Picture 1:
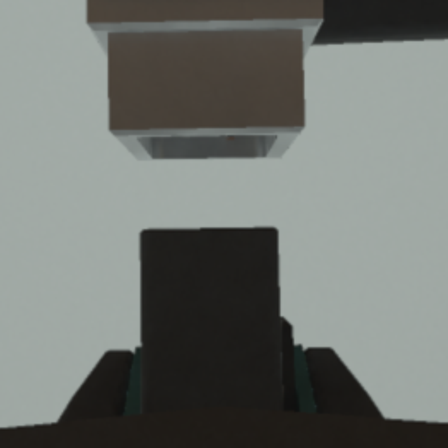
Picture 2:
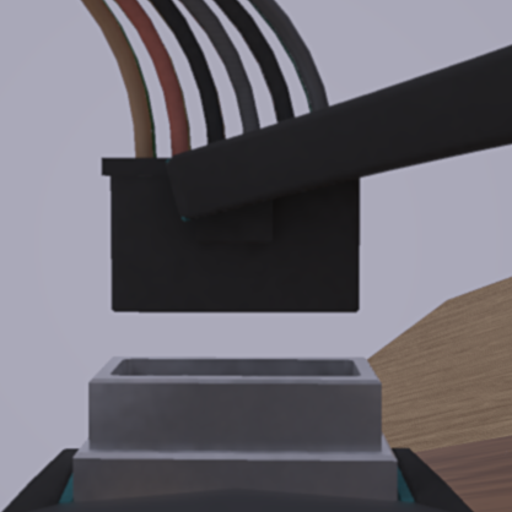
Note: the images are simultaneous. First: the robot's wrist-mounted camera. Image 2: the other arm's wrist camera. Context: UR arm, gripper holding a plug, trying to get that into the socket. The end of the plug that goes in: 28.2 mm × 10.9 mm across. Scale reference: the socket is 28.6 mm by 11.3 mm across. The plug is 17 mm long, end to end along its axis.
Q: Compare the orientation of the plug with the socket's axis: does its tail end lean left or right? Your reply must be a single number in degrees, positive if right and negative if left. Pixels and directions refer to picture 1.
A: 0
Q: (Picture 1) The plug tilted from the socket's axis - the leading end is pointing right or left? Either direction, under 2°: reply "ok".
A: ok
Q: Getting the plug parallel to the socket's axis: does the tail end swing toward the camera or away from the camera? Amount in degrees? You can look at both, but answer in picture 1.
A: 0°
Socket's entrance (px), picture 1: [208, 148]
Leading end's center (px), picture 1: [209, 229]
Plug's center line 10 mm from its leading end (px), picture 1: [211, 345]
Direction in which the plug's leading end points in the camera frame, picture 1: [-0.02, -0.99, 0.15]
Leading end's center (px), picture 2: [236, 307]
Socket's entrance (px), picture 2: [236, 367]
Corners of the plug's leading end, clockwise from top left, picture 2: [109, 312], [124, 302], [351, 302], [360, 313]
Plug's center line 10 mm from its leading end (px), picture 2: [235, 222]
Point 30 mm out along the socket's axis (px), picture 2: [235, 113]
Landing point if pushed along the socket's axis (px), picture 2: [236, 367]
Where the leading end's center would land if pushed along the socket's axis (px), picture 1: [208, 148]
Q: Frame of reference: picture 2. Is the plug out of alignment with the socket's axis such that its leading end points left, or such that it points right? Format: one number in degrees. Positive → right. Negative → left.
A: 0
